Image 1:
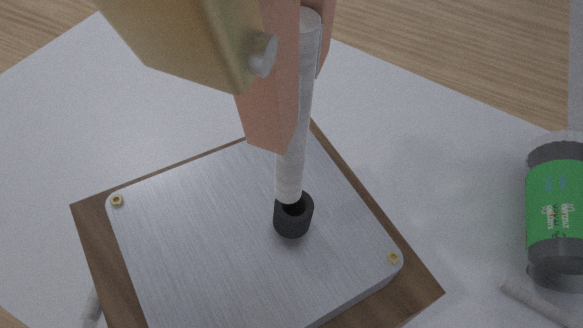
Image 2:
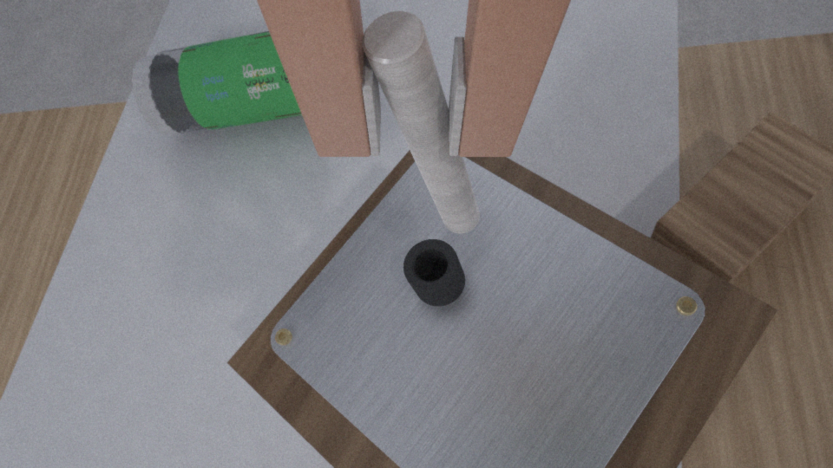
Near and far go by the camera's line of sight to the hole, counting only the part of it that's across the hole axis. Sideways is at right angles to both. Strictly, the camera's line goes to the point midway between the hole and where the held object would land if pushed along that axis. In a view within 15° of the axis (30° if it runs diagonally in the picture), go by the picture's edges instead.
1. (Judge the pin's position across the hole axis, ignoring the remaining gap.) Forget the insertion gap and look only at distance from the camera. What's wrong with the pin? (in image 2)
Too close to the camera.

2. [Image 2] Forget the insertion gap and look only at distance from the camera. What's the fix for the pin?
Move it away from the camera.

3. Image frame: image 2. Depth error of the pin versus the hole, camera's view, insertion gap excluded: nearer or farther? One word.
nearer

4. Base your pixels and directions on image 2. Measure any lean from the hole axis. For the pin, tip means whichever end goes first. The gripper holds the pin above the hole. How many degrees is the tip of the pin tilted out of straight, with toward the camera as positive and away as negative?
-2°

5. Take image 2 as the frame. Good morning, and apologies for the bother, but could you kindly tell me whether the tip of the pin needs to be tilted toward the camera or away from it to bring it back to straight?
Toward

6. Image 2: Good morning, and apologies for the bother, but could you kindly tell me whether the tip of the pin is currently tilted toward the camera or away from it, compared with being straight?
Away

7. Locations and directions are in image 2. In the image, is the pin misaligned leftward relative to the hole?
No

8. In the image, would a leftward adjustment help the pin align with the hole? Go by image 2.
Yes
